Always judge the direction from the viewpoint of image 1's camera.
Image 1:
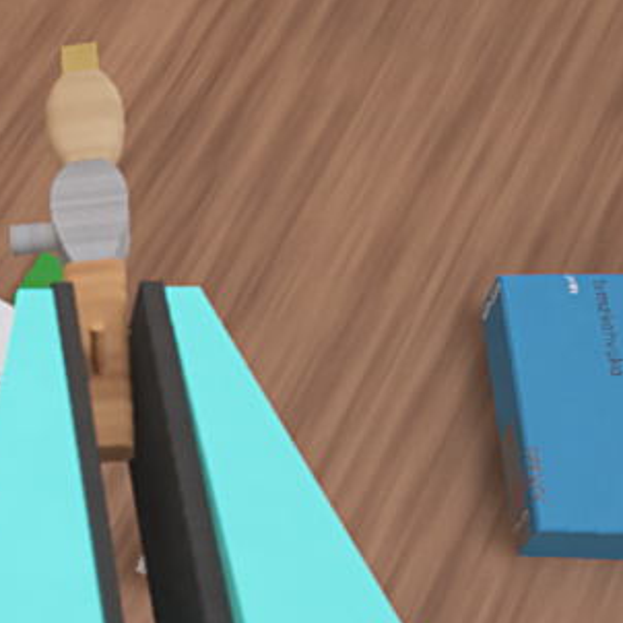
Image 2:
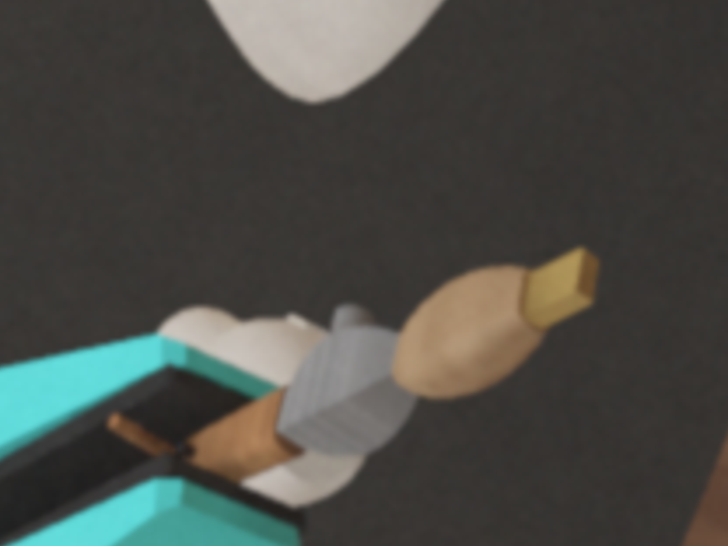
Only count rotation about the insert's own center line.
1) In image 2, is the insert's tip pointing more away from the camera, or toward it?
Toward
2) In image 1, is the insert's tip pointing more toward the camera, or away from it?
Away
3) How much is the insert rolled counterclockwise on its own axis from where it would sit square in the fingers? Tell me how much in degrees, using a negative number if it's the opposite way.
11
